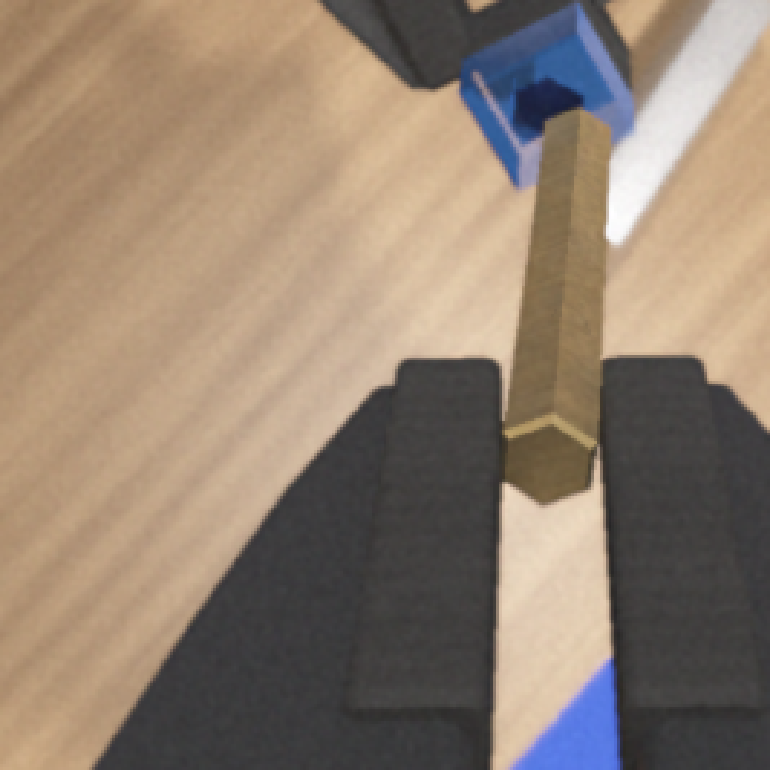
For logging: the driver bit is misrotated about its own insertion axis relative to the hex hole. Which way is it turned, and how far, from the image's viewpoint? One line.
clockwise 4 degrees

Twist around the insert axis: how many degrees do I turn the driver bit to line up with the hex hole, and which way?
4°, counterclockwise

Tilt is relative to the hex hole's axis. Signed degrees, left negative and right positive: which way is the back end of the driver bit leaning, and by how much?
-2°

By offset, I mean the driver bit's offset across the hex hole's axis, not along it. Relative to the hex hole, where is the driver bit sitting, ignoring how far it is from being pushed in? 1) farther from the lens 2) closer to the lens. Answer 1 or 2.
2

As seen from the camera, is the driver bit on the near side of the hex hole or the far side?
near

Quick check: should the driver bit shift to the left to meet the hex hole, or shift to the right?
It should shift to the left.
